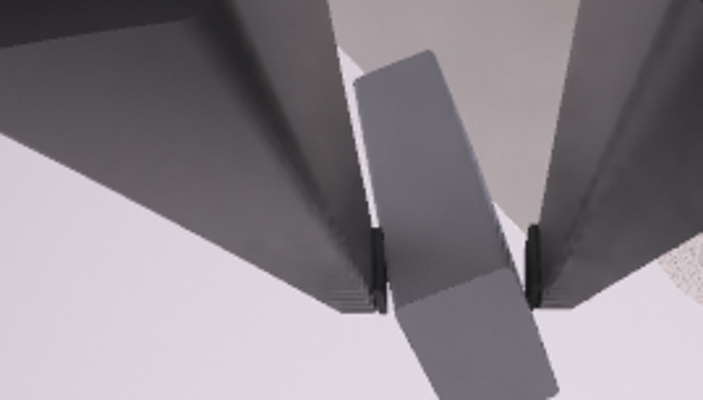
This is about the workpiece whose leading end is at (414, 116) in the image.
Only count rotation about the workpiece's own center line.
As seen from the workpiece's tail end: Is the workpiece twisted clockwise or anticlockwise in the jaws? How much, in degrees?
19° anticlockwise
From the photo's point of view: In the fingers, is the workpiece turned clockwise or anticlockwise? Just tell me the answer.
anticlockwise
